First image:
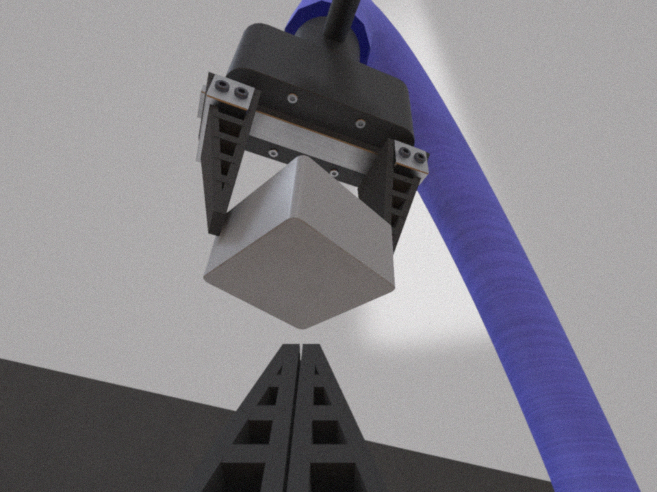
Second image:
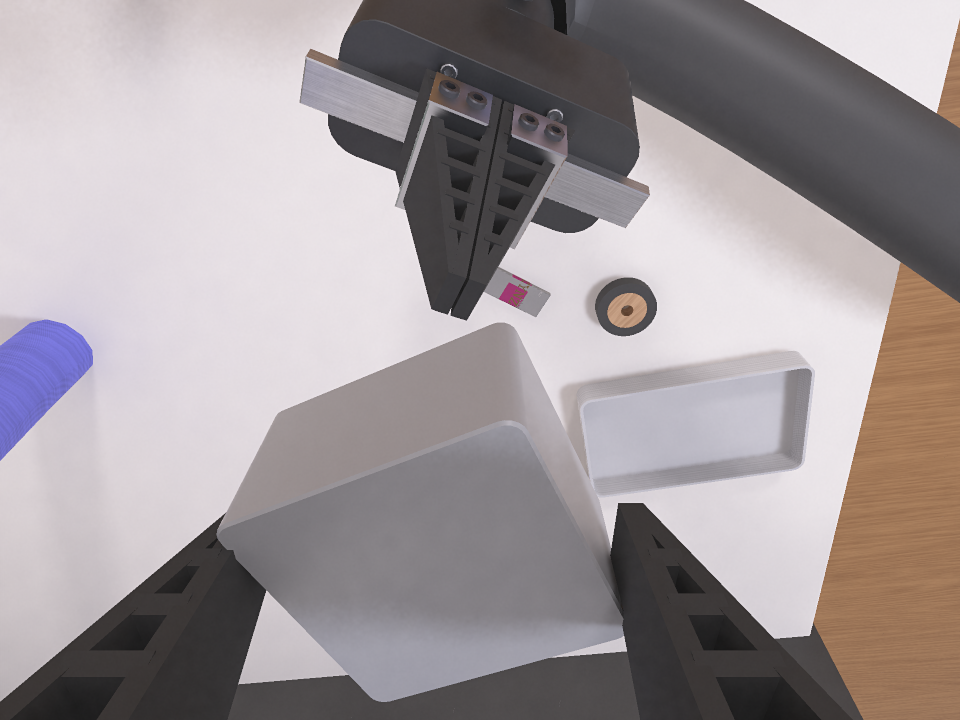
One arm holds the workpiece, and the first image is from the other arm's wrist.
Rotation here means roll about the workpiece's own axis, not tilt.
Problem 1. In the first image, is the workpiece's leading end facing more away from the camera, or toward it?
Toward

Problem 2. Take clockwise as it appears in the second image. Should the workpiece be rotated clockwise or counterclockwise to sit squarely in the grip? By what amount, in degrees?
25 deg clockwise

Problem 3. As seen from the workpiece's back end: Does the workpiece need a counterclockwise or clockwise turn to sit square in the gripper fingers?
Clockwise
